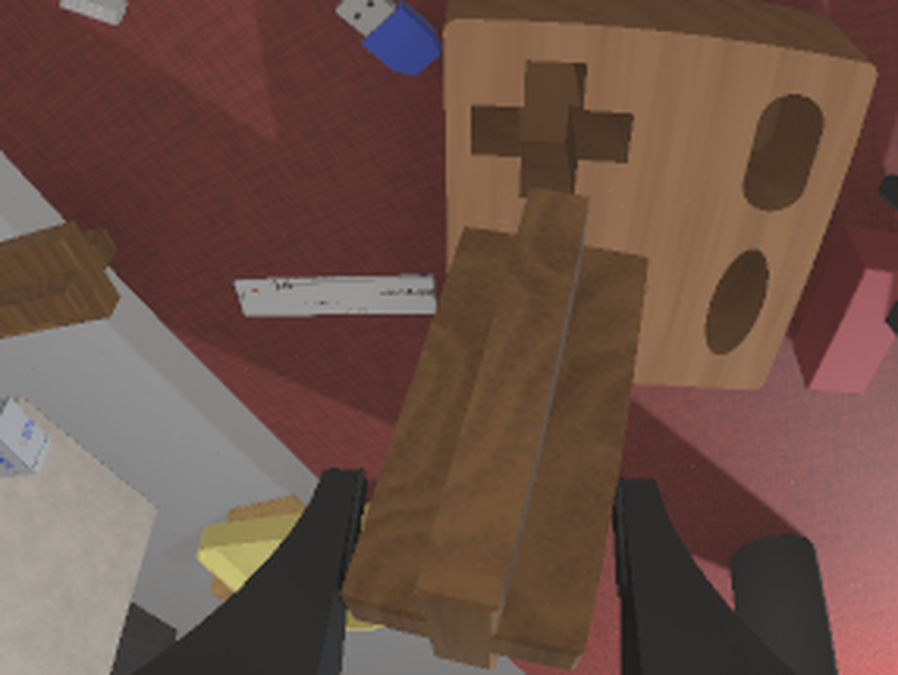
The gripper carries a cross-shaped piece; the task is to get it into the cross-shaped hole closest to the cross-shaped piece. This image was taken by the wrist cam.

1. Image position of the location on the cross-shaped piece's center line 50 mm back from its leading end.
(504, 468)
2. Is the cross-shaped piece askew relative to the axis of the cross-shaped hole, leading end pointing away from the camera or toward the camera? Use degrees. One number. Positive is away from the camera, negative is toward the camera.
-7
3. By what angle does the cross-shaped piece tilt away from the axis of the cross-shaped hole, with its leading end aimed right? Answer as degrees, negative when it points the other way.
12
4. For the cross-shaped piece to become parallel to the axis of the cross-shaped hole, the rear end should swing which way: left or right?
Right
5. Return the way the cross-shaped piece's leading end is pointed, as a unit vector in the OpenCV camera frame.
[0.27, -0.84, 0.47]
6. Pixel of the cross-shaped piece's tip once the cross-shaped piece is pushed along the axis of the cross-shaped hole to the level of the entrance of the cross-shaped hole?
(544, 137)
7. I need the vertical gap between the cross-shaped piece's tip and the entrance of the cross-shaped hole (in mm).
50.5 mm
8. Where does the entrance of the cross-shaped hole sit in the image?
(551, 133)
